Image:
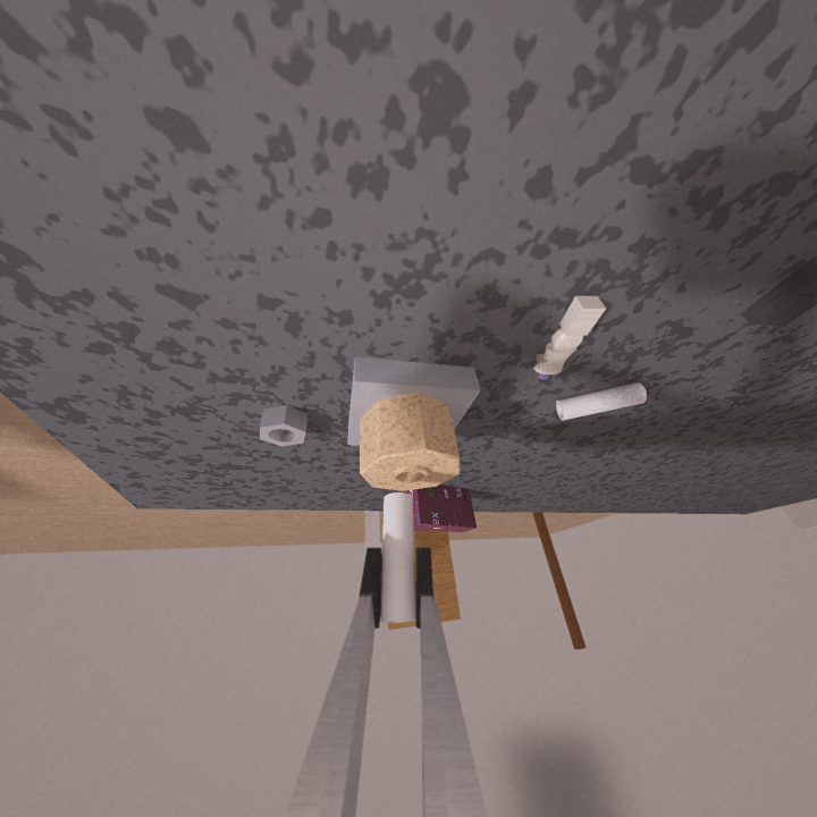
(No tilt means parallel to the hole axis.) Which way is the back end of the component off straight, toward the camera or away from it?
Toward the camera, by 4°.
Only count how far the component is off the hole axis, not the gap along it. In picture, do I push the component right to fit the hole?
Yes
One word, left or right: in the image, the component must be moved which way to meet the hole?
right
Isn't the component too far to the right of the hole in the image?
No
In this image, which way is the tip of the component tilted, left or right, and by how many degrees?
Right, 3 degrees
